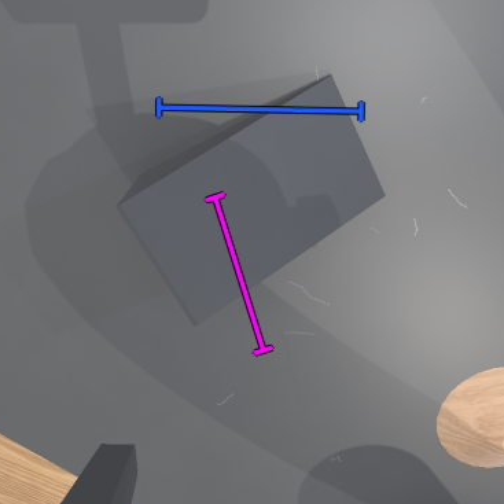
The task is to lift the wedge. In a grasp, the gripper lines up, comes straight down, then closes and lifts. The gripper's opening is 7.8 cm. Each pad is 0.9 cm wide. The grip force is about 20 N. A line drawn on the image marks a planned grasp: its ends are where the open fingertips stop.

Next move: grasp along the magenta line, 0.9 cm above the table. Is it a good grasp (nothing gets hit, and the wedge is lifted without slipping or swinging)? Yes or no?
No
